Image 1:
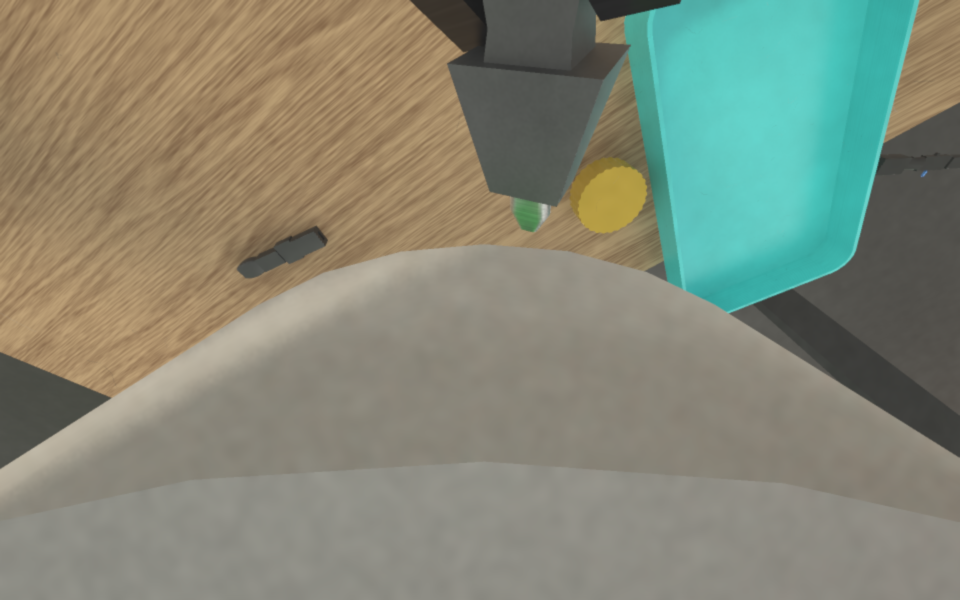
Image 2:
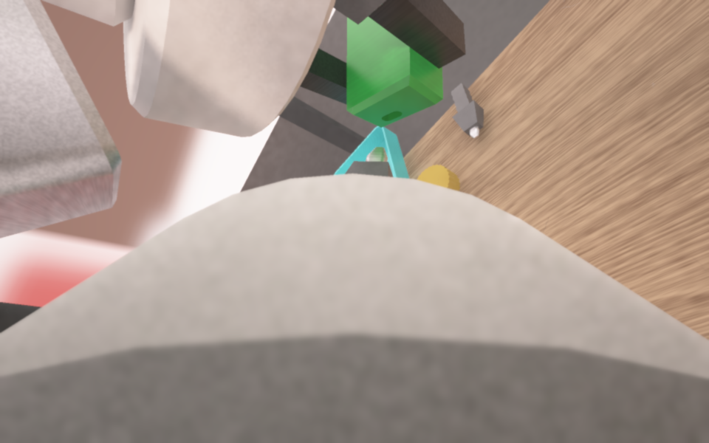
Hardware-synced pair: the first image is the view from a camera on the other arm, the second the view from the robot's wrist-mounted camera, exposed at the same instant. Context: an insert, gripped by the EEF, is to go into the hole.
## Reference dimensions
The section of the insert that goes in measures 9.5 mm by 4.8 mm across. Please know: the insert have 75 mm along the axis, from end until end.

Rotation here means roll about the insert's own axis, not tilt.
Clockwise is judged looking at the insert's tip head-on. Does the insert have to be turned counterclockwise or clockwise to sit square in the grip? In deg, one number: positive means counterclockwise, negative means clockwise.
19
